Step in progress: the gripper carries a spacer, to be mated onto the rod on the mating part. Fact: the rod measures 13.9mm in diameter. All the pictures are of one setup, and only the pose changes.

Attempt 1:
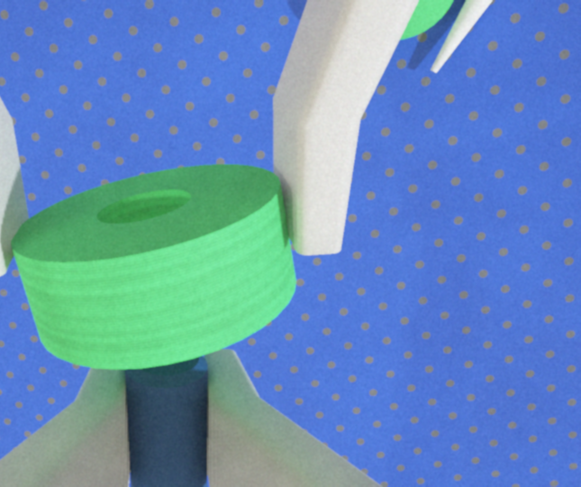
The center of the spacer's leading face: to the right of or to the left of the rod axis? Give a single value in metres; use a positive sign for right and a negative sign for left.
+0.0001
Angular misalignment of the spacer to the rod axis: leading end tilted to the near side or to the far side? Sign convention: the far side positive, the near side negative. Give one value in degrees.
0
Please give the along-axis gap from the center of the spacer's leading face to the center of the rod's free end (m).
0.0119

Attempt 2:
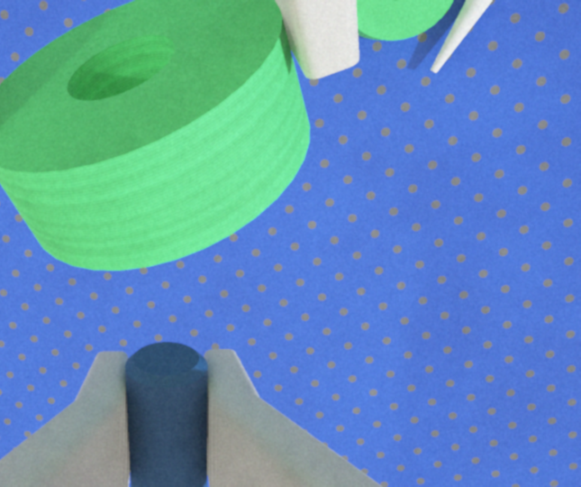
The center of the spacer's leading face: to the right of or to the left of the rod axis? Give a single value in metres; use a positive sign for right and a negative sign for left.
+0.0002
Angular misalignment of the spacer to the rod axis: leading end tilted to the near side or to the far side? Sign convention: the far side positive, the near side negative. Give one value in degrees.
+22
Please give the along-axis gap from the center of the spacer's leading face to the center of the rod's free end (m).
0.0345

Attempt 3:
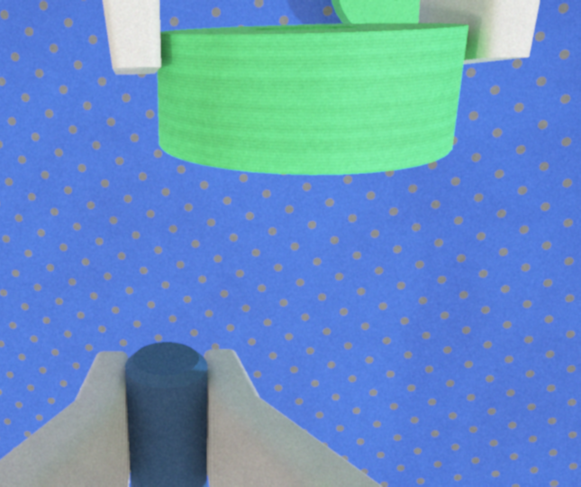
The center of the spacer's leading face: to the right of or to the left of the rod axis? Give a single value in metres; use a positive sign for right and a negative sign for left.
+0.0201
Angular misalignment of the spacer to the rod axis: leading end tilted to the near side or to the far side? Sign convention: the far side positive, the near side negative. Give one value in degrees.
0
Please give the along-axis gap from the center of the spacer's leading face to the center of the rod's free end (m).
0.0362

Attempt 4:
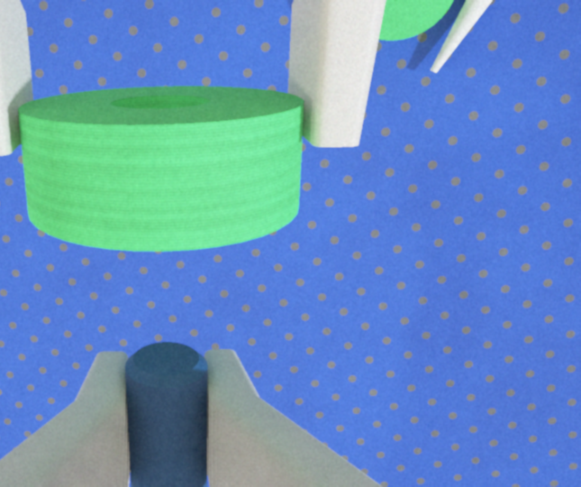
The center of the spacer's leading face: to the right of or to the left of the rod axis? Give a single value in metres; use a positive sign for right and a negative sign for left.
0.0000
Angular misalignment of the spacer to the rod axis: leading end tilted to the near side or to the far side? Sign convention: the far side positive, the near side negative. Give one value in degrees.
0
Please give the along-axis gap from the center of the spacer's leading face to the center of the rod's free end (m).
0.0266

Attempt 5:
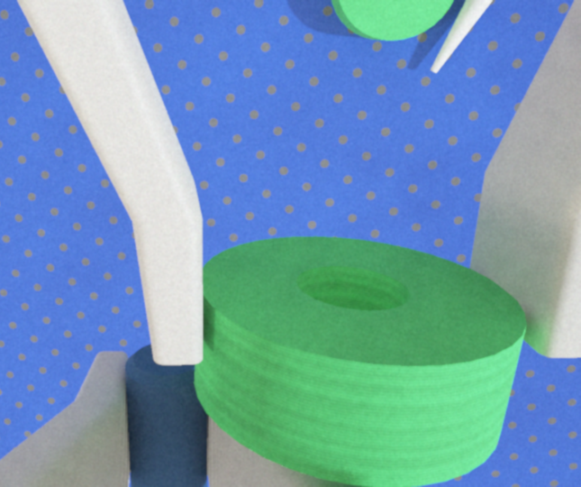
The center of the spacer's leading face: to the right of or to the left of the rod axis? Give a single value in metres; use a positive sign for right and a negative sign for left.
+0.0262
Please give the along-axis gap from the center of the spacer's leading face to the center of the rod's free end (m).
0.0038
